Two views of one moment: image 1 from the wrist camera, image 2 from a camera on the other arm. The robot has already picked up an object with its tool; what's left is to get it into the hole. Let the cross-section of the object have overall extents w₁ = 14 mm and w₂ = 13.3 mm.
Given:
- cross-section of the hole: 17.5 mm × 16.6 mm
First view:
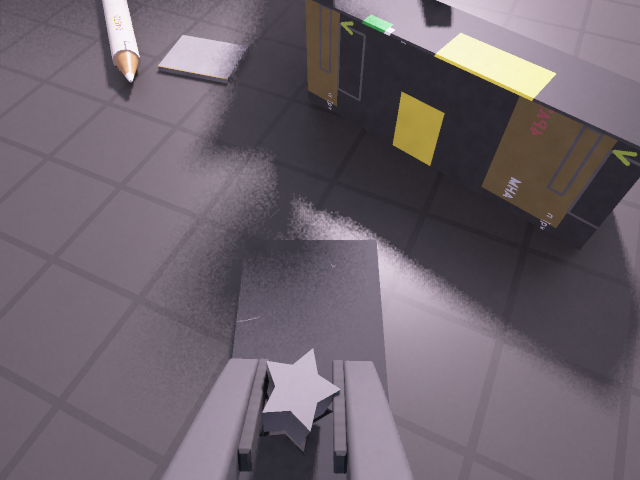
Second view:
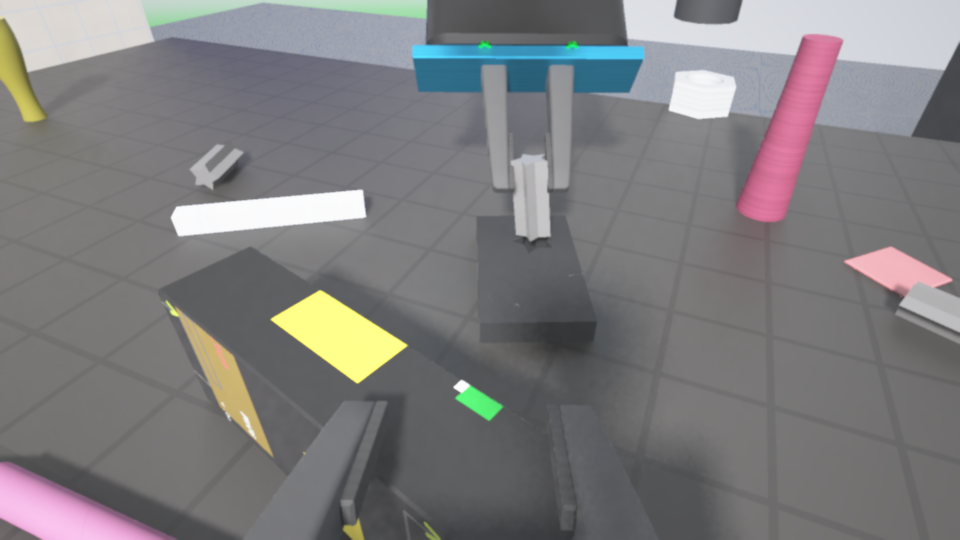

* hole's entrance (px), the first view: x=292, y=411
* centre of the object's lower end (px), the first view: x=291, y=412
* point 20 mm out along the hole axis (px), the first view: x=287, y=385
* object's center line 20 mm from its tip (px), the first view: x=295, y=398
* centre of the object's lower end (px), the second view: x=534, y=233
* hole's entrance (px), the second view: x=534, y=240
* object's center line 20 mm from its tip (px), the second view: x=531, y=186
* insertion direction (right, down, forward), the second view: [-0.01, 0.81, 0.59]
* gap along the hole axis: 2.8 mm
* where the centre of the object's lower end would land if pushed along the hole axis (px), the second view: x=533, y=238
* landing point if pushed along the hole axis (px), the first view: x=292, y=415

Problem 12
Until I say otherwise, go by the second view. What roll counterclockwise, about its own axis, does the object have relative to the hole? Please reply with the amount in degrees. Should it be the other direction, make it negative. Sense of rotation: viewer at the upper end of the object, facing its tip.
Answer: -1

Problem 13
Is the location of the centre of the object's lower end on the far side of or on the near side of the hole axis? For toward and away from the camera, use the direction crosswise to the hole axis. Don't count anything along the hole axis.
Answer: far side

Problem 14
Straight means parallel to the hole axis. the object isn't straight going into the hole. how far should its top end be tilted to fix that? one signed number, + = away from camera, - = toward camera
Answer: -6°

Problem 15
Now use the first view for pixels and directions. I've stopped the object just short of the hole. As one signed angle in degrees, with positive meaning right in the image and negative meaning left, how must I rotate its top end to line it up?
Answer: -6°
